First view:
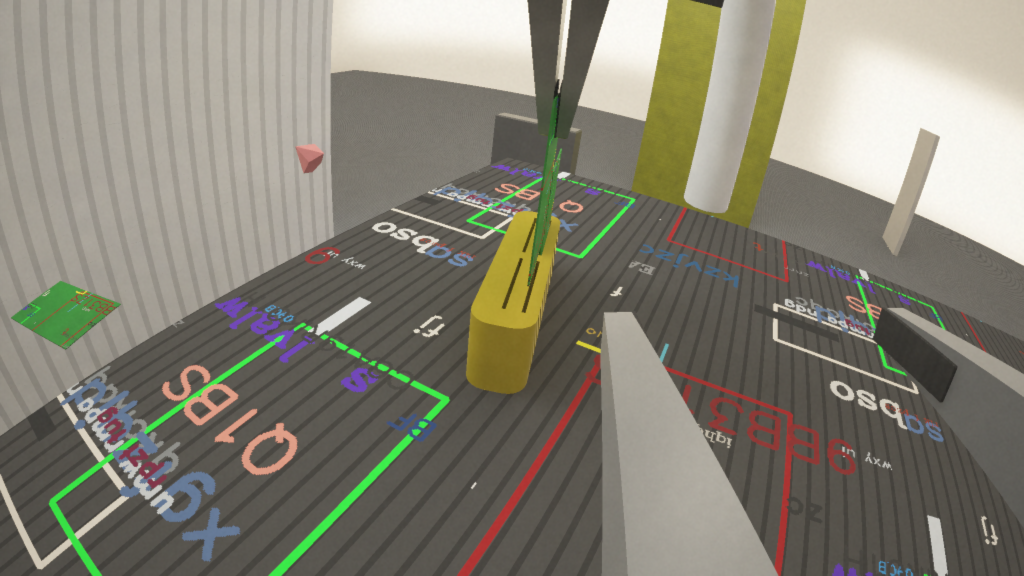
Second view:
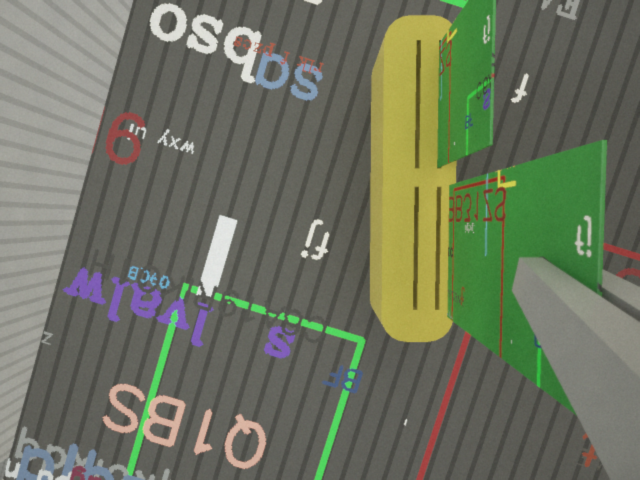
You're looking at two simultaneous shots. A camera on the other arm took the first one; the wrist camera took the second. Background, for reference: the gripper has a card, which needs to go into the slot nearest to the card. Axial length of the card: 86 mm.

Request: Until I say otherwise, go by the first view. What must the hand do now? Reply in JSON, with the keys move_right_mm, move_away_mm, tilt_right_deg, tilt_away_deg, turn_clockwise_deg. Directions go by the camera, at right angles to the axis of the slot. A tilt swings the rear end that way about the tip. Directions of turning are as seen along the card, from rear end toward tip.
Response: {"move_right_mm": -0.2, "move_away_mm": 0.0, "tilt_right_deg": 0, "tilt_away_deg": -1, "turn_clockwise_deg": 0}
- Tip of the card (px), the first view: (535, 261)
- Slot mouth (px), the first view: (531, 284)
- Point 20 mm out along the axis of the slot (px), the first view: (536, 250)
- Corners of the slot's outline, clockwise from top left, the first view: (536, 261), (540, 261), (525, 312), (521, 311)
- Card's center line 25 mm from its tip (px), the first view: (542, 216)
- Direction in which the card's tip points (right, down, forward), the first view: [-0.11, 0.85, 0.51]
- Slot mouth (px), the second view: (438, 248)
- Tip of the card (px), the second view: (449, 251)
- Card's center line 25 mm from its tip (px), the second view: (472, 257)
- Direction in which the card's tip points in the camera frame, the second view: [0.01, -0.05, 1.00]
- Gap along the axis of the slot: 14 mm
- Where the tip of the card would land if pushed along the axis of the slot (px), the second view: (438, 248)
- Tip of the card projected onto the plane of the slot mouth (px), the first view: (532, 284)
